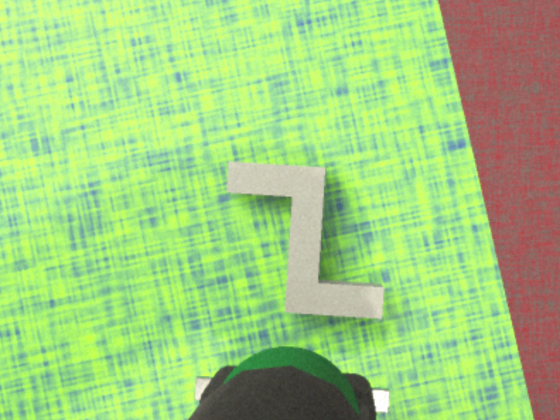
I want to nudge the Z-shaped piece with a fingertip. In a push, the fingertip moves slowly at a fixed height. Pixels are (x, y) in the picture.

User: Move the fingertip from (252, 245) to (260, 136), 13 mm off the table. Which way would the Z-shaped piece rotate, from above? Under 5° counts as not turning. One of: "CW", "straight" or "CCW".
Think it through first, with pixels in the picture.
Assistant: In the picture, it goes mostly up.
The center of mass is at (305, 238).
The push's line passes left of the center of mass.
Pushing up, left of the center of mass, turns it clockwise.
Answer: CW
